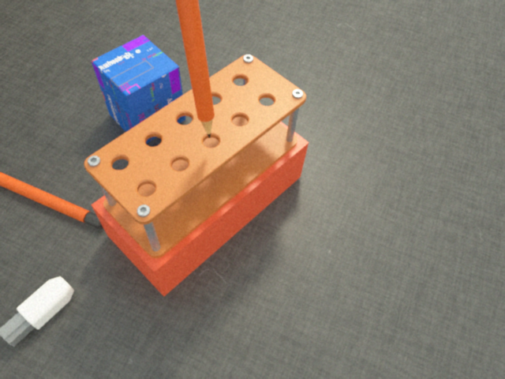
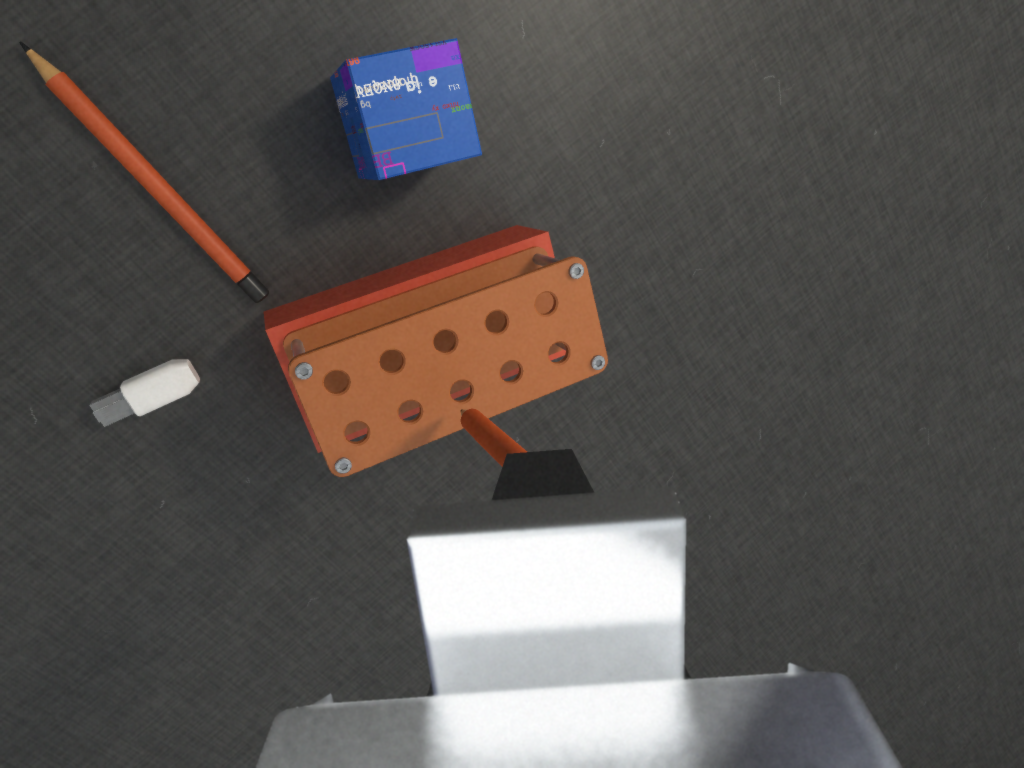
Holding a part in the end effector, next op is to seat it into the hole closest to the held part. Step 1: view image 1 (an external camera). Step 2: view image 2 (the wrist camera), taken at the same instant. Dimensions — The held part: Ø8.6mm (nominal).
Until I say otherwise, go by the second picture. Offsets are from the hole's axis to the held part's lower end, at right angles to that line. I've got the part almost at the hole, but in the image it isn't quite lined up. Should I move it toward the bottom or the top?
top
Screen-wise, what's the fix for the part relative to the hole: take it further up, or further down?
Take it further up on the screen.
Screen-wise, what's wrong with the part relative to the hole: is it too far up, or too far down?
It's too far down on the screen.
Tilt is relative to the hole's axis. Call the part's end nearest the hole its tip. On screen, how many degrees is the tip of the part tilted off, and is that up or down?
6°, down
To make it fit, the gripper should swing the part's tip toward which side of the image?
Left
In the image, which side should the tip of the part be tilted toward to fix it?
Left
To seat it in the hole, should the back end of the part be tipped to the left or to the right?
right
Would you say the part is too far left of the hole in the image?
Yes
